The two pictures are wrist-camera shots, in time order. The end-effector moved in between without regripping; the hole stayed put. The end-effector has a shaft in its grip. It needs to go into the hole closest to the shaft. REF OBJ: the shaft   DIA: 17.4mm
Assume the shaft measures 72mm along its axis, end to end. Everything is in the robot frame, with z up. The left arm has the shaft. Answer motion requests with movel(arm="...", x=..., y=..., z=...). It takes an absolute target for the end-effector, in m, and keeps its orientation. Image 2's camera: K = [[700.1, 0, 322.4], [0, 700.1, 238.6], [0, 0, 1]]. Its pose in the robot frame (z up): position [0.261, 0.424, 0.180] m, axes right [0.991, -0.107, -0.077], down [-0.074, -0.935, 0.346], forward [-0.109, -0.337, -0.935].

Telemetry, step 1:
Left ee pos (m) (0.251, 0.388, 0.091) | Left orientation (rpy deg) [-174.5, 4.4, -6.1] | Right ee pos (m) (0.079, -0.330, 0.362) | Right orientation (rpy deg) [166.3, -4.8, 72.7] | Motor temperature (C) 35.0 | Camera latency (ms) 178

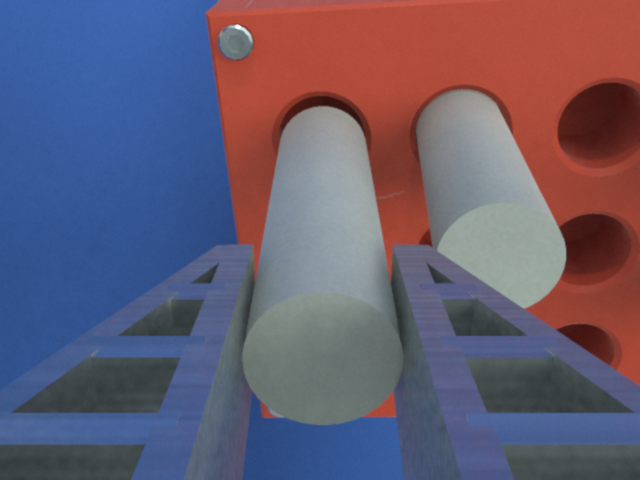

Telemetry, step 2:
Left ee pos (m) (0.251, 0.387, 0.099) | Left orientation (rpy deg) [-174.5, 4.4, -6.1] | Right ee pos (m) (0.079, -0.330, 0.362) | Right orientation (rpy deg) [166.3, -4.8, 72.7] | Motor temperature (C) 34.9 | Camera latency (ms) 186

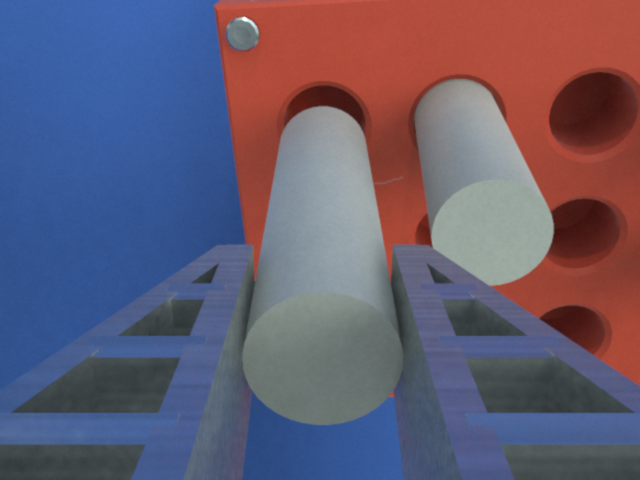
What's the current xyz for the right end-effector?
(0.079, -0.330, 0.362)
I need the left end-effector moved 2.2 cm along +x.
movel(arm="left", x=0.273, y=0.387, z=0.099)
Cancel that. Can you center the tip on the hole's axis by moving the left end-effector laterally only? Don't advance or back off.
movel(arm="left", x=0.251, y=0.388, z=0.099)
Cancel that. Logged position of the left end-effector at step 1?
(0.251, 0.388, 0.091)
